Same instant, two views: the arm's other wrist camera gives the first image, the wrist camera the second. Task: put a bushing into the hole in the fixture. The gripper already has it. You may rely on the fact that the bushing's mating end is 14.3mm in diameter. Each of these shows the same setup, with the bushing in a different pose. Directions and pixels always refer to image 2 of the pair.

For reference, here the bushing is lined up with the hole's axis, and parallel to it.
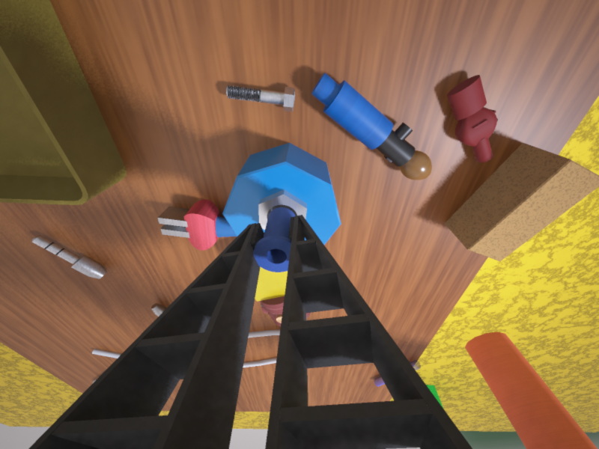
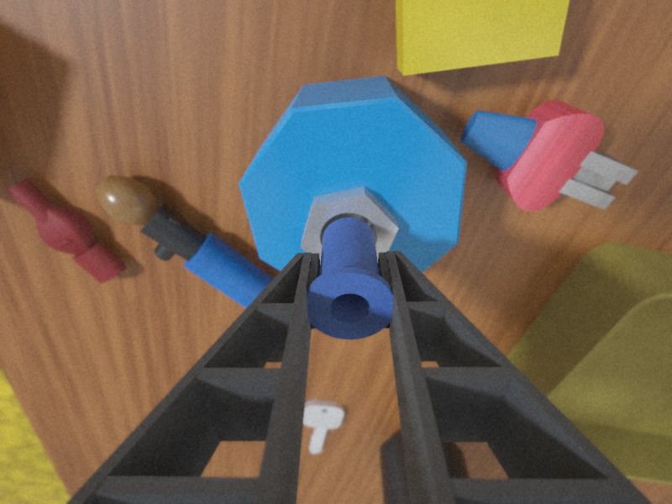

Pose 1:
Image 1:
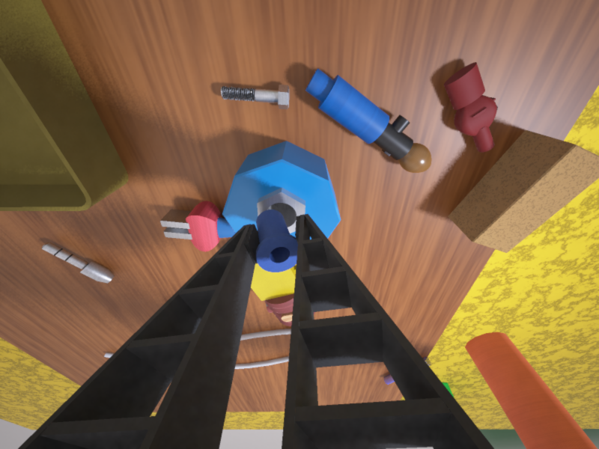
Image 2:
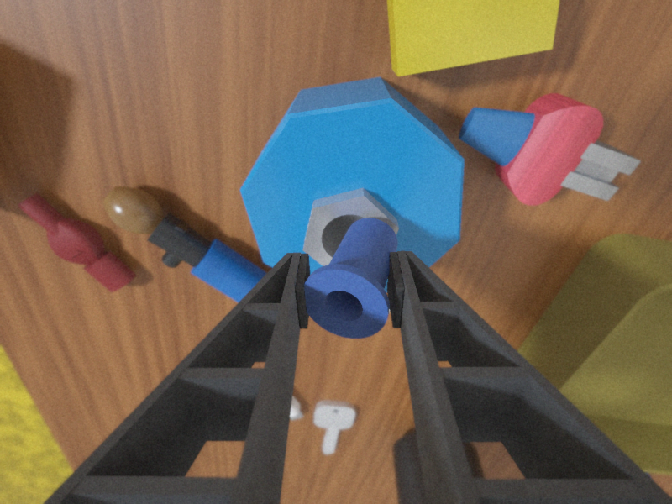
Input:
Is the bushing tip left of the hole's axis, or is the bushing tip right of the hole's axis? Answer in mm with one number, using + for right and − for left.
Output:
6
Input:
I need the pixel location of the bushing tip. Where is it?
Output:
[371, 241]
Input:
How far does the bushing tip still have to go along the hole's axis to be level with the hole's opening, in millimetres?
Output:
2 mm

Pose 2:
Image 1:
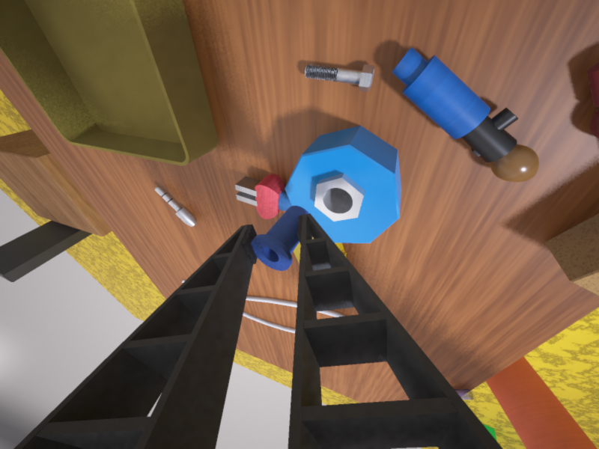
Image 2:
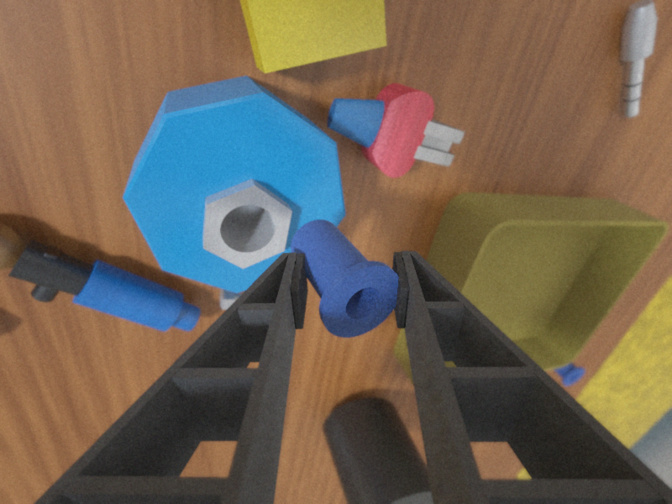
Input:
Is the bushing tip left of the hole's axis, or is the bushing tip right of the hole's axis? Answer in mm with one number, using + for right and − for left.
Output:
16
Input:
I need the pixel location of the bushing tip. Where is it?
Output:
[315, 243]
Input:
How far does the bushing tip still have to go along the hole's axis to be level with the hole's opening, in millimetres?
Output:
15 mm
